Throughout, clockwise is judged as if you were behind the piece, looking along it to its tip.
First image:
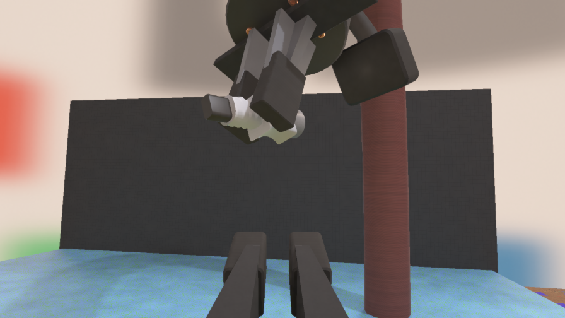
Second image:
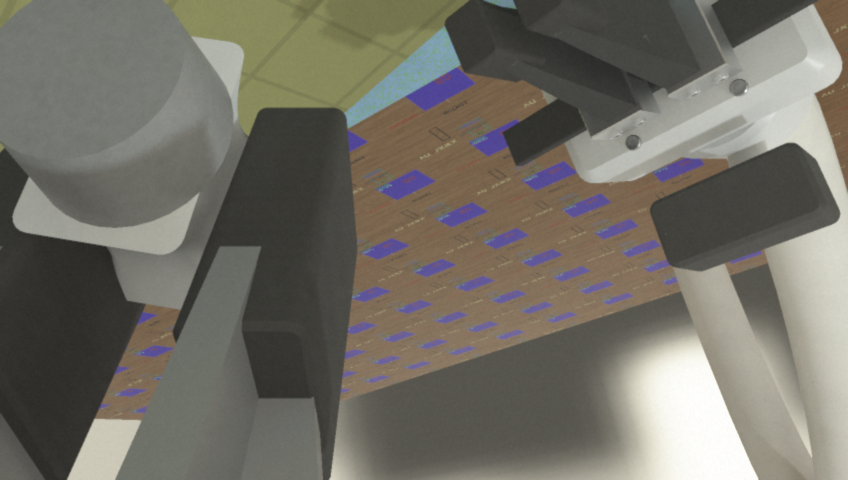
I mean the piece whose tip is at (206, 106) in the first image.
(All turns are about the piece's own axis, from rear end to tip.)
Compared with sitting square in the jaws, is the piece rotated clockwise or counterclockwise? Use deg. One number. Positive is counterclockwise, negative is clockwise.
-10
